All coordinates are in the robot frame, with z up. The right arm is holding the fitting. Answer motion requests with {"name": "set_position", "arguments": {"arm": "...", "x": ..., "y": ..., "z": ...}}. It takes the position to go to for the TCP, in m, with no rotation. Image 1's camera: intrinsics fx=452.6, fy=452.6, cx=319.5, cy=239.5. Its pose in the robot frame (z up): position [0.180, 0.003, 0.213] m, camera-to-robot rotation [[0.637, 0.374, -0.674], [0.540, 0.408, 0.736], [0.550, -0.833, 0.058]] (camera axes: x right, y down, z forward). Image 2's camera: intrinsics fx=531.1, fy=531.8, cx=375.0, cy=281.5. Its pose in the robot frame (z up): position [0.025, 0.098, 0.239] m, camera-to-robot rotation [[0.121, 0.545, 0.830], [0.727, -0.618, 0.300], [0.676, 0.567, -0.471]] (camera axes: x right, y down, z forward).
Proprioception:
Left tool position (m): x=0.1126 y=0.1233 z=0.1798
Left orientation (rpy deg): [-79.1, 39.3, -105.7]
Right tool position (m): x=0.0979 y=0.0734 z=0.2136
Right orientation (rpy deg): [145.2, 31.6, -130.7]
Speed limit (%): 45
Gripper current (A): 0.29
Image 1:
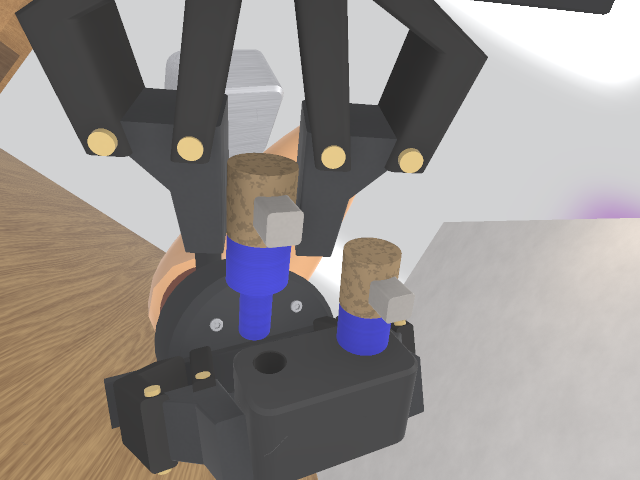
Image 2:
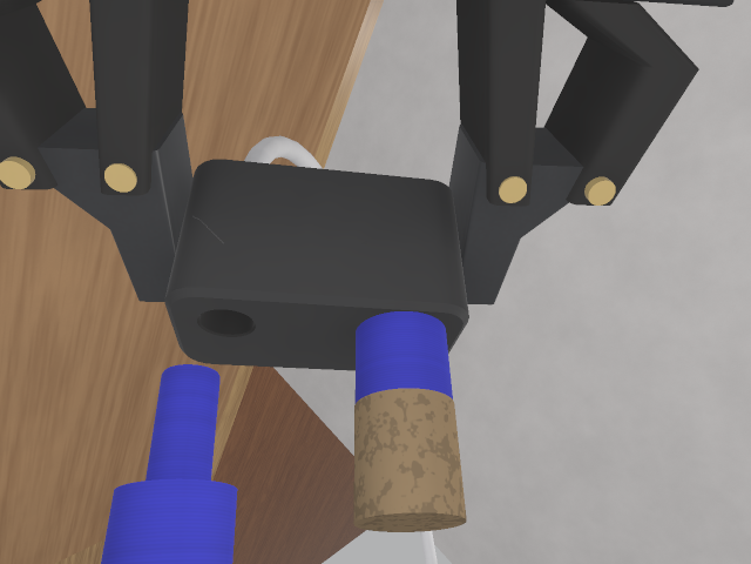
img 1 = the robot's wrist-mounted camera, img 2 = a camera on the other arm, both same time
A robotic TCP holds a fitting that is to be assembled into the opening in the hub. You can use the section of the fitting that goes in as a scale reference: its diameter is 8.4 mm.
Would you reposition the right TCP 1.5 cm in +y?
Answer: {"name": "set_position", "arguments": {"arm": "right", "x": 0.0979, "y": 0.0884, "z": 0.2136}}
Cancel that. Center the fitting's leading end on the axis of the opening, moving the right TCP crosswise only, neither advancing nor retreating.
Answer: {"name": "set_position", "arguments": {"arm": "right", "x": 0.1010, "y": 0.0756, "z": 0.2155}}
